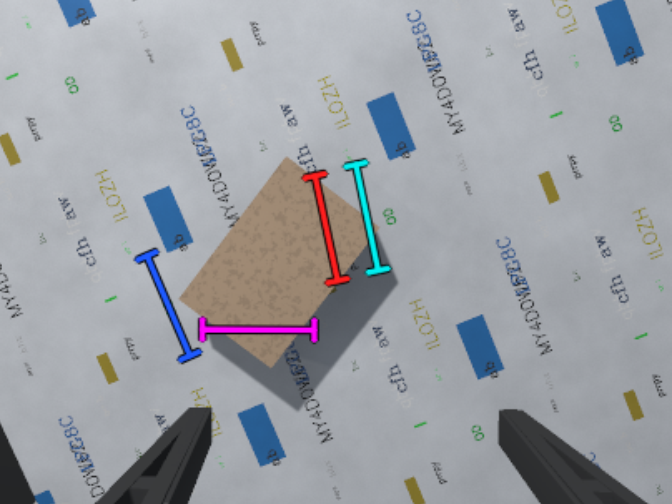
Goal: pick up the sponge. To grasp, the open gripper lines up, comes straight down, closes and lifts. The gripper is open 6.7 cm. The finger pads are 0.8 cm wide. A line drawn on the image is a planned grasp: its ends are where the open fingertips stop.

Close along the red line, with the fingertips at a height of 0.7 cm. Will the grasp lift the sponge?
No
